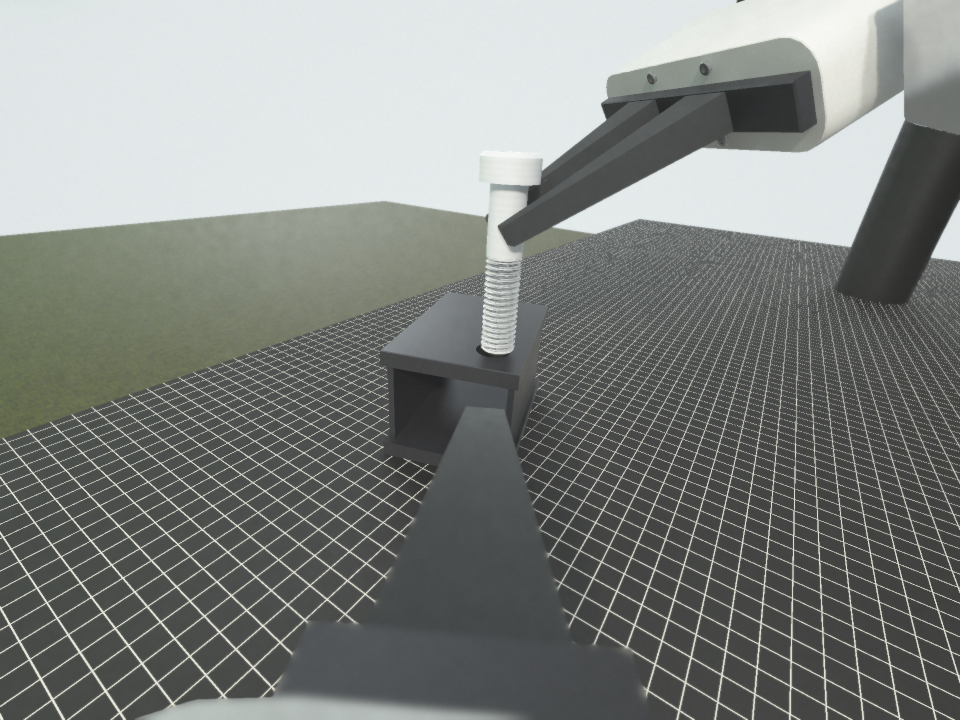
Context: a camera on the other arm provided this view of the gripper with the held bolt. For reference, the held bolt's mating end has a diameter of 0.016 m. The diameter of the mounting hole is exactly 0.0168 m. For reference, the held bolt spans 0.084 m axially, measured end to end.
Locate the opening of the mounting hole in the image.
[493, 350]
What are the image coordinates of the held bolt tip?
[497, 347]
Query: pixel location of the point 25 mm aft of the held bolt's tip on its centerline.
[501, 297]
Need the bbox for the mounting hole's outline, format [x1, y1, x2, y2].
[476, 343, 510, 357]
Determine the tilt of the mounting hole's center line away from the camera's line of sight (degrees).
65°
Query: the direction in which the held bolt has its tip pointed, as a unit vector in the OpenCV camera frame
[-0.05, 0.90, 0.43]
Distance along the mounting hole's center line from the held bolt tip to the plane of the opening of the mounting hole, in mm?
2.5 mm
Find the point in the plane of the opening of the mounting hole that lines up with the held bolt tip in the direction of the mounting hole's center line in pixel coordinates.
[497, 352]
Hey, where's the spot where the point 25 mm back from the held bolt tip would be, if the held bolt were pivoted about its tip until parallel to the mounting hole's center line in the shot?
[501, 297]
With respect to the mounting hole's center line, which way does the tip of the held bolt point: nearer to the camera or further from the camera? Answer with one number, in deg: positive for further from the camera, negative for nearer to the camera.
0
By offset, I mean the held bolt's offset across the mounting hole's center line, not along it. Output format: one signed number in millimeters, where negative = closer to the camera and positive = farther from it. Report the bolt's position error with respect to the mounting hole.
-2.7
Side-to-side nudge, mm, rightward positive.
-1.9 mm
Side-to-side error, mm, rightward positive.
1.9 mm
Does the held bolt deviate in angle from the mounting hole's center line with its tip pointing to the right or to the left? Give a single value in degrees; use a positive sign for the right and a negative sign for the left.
1
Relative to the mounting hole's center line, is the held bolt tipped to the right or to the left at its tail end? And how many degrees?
Left, 1°
